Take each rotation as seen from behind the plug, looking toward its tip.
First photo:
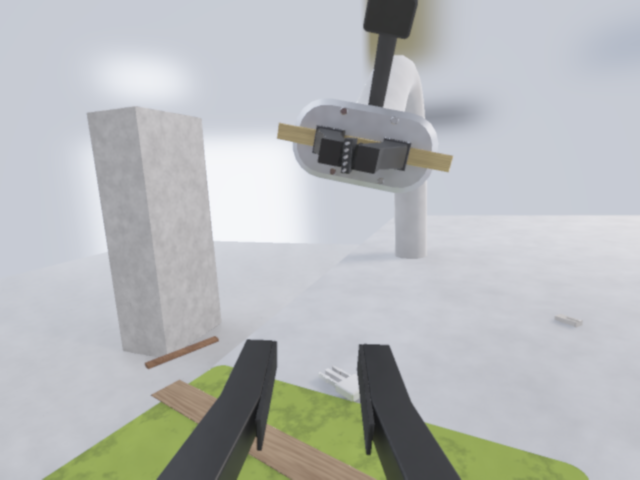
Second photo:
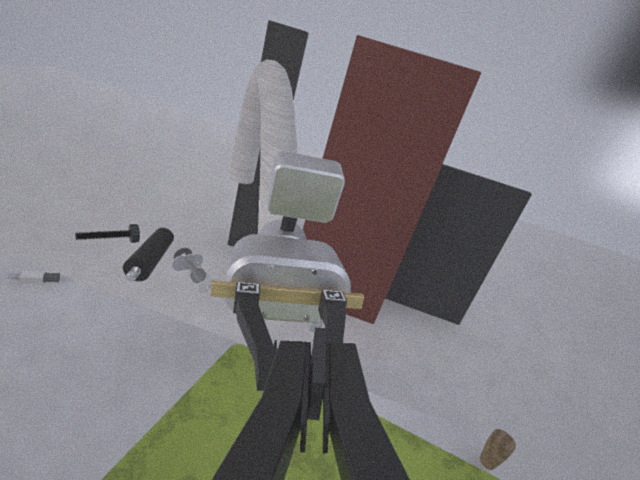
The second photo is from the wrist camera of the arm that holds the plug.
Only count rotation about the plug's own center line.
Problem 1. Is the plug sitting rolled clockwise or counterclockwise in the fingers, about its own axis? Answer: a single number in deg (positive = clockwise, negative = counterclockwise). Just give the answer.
4.7
